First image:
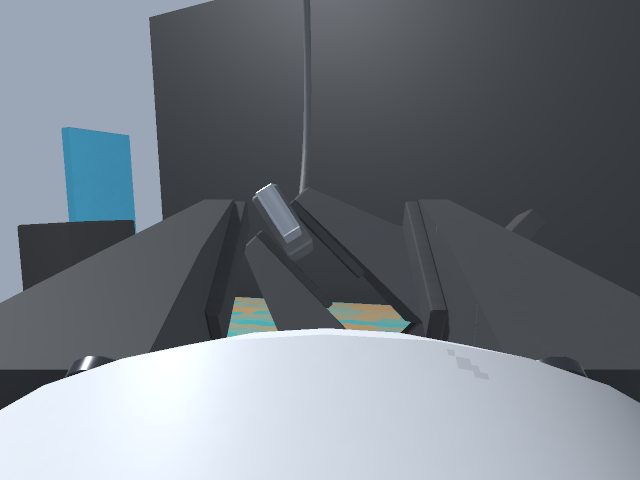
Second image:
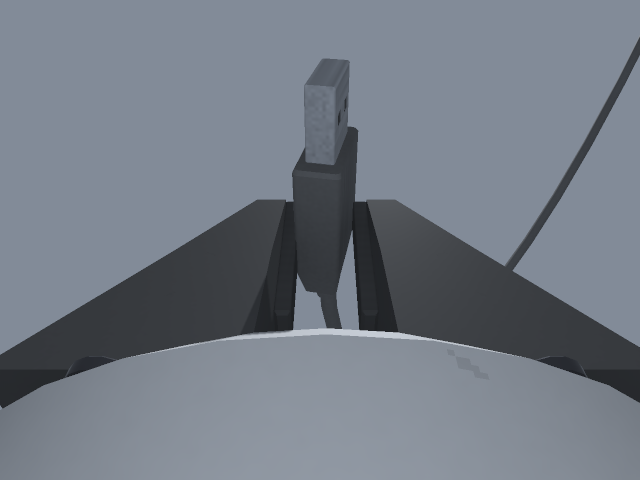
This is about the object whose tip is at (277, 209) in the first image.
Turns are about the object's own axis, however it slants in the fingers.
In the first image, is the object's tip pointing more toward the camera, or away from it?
Toward
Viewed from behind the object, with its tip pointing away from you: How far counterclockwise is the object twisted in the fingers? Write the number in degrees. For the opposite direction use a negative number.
12
